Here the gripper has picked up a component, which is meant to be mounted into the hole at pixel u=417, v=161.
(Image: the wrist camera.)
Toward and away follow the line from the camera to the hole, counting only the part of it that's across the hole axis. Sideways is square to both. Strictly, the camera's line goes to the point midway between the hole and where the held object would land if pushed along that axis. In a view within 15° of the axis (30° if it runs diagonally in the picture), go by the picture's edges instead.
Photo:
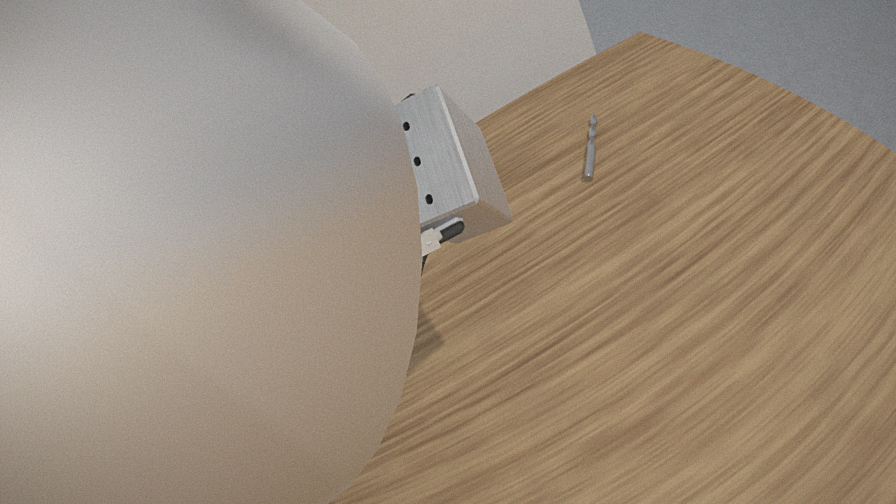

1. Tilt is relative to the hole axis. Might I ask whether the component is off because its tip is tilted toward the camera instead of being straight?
No
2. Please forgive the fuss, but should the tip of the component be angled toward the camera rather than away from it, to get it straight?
Yes
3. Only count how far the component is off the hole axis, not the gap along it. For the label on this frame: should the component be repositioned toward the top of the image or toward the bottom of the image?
Top
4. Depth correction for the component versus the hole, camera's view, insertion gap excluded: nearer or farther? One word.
farther
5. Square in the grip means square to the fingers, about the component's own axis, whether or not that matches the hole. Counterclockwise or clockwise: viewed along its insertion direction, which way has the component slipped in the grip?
It has slipped counterclockwise in the grip.
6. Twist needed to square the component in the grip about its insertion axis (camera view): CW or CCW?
CW
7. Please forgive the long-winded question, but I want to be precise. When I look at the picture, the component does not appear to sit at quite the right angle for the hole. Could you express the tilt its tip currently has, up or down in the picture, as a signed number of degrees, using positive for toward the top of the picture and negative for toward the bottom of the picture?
+11°
